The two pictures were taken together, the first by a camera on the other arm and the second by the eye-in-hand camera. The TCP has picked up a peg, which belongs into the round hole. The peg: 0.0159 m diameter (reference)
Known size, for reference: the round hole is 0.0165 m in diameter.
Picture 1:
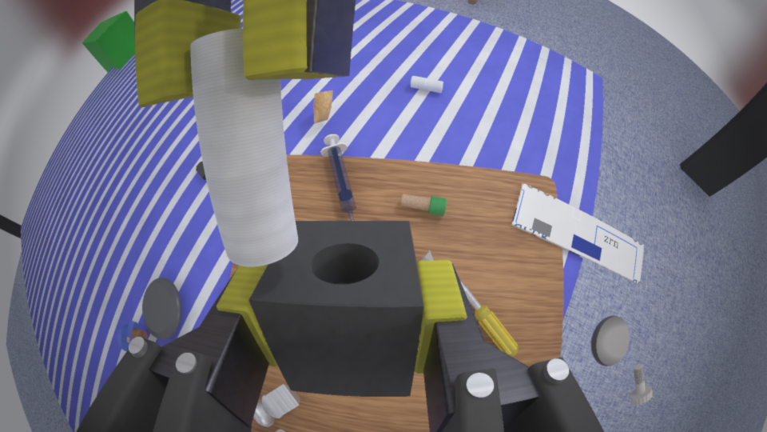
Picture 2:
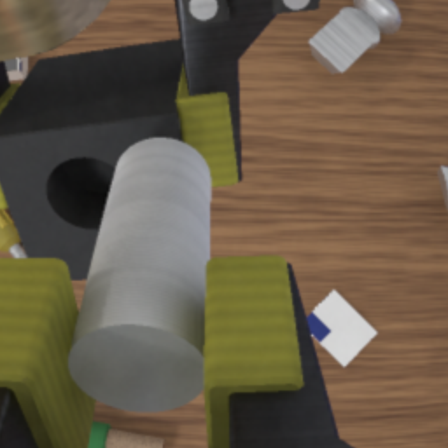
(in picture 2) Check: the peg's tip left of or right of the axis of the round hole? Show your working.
Leading end at (162, 179), round hole at (88, 194)
Gap along the axis ≈ 9.2 mm
Pushed straight in, it lands at (166, 152)
Its miss has a component of 66.3 px right
Scale that way ≈ 5.44 px/mm
Offset = 66.3 / 5.44 = 12.2 mm
=> Right
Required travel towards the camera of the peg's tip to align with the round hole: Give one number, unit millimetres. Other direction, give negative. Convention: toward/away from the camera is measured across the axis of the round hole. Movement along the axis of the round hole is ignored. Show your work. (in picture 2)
Picture 2: leading end at (162, 179), round hole at (88, 194)
Picture 1: leading end at (261, 244), round hole at (344, 261)
Let g be the gap along the axis, d the offset away from picture 2's camera, and s the offset to the right in picture 2
s ≈ 12.2 mm
In picture 2 it looks -6.1 mm out along the axis: 0.58 g + 0.81 d - 0.07 s = -6.1
In picture 1 it looks 4.9 mm out along the axis: 0.81 g + 0.49 d + 0.32 s = 4.9
Solving: g = 9.1 mm, d = -13.0 mm
=> -13.0
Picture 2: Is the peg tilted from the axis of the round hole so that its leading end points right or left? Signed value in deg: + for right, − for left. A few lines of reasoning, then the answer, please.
Leading end at (162, 179)
30 mm back along its center line: (145, 307)
If it were straight, that would be at (145, 307)
The difference has a component of 0.0 px left
At about 7.97 px/mm, that's 0.0 / 7.97 = 0.0 mm
Its back end leans asin(0.0 / 30) = 0° that way
=> 0
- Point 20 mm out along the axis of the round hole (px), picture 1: (338, 181)
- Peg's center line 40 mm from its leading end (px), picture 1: (234, 42)
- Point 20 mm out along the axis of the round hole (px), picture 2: (67, 263)
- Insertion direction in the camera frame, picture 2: [0.00, -0.51, 0.86]
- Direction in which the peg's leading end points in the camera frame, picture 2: [0.00, -0.51, 0.86]
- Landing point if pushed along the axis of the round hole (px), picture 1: (270, 278)
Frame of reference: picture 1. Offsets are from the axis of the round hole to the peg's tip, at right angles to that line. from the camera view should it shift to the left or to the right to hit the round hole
to the right
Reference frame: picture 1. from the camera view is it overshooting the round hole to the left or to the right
to the left
